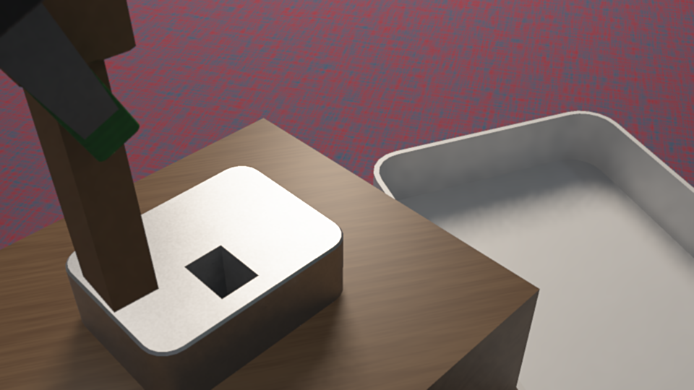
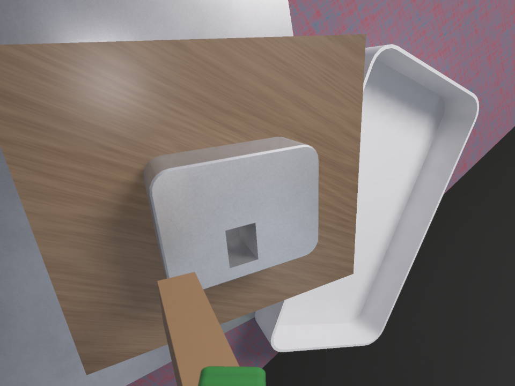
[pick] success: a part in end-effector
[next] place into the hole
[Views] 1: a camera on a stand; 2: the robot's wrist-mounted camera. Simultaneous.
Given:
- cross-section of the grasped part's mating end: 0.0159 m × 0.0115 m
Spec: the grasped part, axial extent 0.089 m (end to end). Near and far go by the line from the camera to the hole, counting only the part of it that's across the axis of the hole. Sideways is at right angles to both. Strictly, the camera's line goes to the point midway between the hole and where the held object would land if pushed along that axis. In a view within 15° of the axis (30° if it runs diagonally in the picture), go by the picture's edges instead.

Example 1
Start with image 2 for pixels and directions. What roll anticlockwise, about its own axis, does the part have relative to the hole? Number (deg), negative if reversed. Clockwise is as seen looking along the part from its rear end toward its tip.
-4
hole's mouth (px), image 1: (221,271)
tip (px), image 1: (121,284)
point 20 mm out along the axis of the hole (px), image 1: (213,215)
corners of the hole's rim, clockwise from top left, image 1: (184,266), (220,244), (259,275), (222,299)
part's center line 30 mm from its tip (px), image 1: (92,183)
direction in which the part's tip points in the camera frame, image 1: [0.02, 0.79, 0.61]
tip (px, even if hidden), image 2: (178,296)
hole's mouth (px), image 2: (242,245)
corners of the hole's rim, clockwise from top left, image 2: (225,230), (255,222), (258,259), (229,268)
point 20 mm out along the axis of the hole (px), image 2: (264,272)
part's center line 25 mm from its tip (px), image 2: (197,353)
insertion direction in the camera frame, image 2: [-0.41, -0.31, 0.86]
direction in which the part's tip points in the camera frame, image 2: [-0.41, -0.27, 0.87]
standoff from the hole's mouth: 16.4 mm
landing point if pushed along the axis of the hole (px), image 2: (169,270)
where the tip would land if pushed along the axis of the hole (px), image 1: (133,330)
